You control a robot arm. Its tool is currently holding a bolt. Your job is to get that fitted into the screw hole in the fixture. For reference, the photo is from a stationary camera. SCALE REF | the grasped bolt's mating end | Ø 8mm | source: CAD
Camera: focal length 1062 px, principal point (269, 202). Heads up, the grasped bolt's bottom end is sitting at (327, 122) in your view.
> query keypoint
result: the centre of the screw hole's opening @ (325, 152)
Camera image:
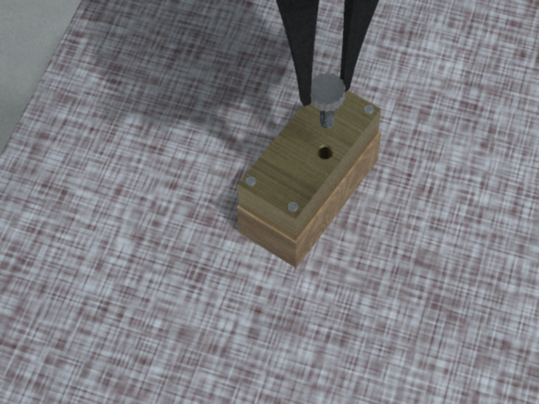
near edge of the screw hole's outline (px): (325, 158)
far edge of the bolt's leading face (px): (327, 116)
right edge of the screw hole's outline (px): (332, 152)
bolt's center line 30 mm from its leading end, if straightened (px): (328, 91)
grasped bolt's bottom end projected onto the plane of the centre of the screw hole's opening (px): (325, 154)
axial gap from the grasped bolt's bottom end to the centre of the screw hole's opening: 34.9 mm
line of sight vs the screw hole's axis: 31.4 degrees
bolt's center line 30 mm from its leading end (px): (326, 96)

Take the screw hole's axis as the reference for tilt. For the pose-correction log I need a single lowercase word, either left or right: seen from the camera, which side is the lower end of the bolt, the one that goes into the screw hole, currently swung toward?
right
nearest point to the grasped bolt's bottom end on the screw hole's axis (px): (326, 119)

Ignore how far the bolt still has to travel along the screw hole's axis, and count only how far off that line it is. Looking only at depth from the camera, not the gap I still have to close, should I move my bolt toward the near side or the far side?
Toward the far side.

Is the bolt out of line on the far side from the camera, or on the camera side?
On the camera side, 1.9 mm.

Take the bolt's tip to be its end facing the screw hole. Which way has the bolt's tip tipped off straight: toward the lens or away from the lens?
Away from the lens, by 6.0°.

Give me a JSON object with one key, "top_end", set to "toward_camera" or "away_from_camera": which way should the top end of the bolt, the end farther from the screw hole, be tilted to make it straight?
{"top_end": "away_from_camera"}
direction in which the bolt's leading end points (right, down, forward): [0.06, 0.39, 0.92]
